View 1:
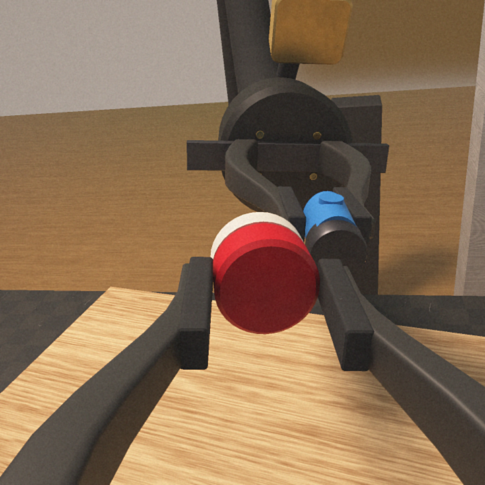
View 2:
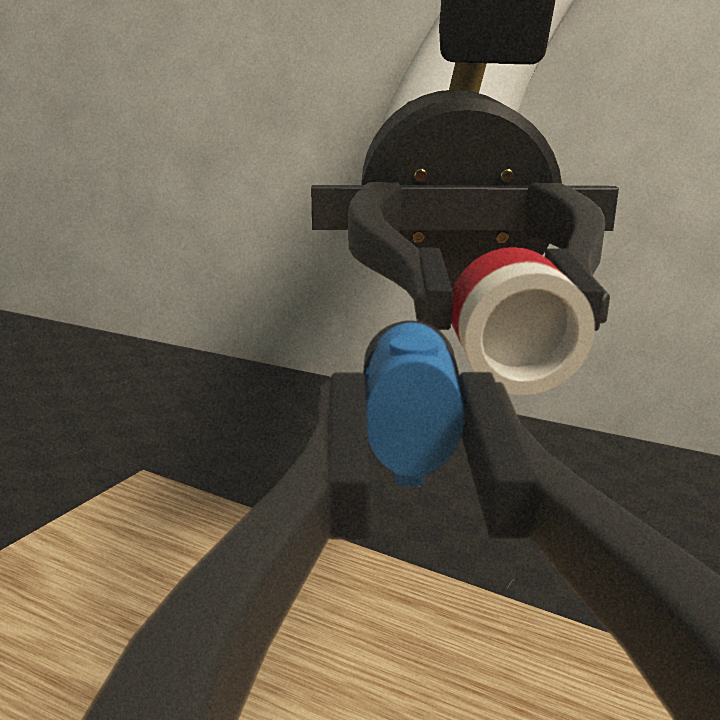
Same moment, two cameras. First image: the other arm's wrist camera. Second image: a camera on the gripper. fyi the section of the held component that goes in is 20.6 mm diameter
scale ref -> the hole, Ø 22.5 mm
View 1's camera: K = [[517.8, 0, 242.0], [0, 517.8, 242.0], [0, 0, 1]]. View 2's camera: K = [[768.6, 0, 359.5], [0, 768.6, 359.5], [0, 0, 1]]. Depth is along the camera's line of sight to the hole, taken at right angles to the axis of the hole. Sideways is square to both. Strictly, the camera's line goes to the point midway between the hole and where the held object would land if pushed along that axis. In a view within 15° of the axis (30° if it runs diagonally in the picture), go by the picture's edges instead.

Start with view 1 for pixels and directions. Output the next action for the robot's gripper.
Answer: Tilt the held component's rear end 6° left, pivoting on its tip. Move the held component 24.4 mm left and 16.4 mm closer to the camera. Then push it straight in.
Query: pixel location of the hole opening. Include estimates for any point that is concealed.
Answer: x=257, y=256
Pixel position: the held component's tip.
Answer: x=338, y=255
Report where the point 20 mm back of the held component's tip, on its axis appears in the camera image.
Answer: x=329, y=231
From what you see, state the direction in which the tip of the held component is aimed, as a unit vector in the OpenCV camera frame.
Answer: [0.01, 0.44, -0.90]
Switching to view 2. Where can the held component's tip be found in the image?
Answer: x=409, y=362
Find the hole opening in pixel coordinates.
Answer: x=530, y=336
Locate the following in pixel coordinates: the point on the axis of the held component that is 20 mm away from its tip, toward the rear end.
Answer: x=412, y=396
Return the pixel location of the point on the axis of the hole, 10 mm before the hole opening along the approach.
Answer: x=541, y=352
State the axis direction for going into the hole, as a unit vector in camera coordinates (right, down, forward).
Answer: [-0.06, -0.39, 0.92]
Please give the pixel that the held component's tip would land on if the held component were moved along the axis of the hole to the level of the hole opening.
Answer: x=406, y=351
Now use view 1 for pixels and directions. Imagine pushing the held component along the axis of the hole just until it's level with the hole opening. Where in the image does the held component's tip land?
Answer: x=343, y=263
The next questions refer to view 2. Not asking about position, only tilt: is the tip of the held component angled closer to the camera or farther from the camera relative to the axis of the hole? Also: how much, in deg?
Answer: 6° farther
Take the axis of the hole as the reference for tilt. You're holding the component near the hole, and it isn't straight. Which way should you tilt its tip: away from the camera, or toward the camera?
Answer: toward
